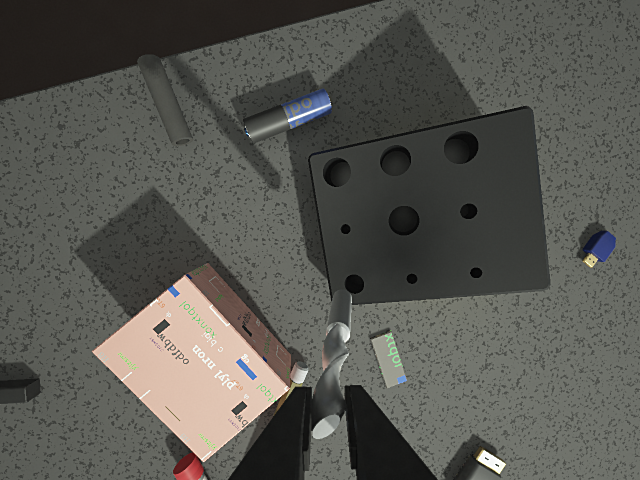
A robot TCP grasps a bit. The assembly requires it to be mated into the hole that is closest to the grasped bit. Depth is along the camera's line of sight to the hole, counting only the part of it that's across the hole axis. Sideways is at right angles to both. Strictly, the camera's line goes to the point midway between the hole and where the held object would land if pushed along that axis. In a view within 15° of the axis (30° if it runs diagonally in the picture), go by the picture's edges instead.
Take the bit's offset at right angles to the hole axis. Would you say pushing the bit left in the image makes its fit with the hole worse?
Yes

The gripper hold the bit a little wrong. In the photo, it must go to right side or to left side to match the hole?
Right side

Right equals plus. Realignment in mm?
1.9 mm

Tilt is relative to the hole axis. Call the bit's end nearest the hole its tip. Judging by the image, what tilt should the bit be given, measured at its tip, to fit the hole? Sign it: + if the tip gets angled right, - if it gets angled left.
9.4°

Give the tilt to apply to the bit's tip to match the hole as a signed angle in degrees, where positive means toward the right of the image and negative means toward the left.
+9.4°

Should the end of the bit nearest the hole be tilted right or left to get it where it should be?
right
